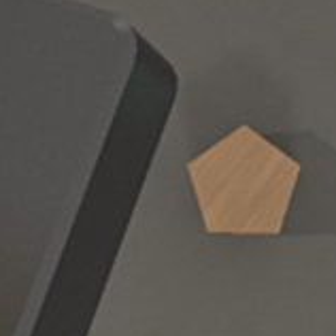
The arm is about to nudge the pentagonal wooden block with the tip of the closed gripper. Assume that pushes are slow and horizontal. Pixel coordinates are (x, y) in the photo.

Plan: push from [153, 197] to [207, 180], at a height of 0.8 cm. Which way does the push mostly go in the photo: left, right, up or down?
right

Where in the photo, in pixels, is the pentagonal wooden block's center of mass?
[243, 187]

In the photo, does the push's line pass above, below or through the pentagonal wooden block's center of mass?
Above it

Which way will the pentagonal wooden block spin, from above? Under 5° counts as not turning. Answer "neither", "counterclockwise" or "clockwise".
clockwise
